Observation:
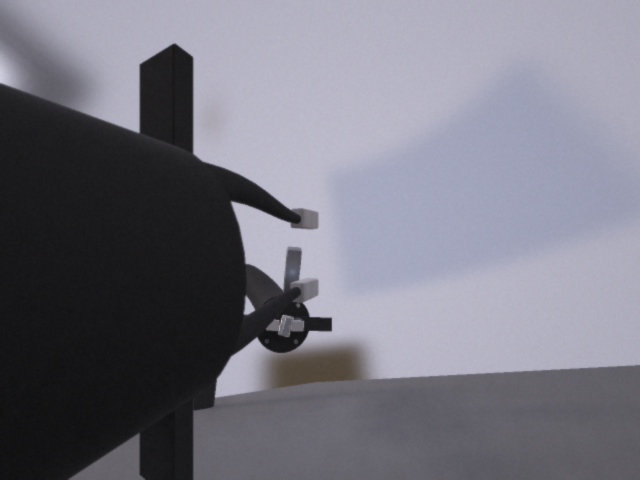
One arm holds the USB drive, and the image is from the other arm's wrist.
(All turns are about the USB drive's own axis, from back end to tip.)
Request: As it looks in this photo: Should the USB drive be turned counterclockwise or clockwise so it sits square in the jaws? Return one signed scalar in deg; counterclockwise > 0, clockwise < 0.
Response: 11
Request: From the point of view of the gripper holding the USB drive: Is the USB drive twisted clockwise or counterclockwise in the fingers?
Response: counterclockwise
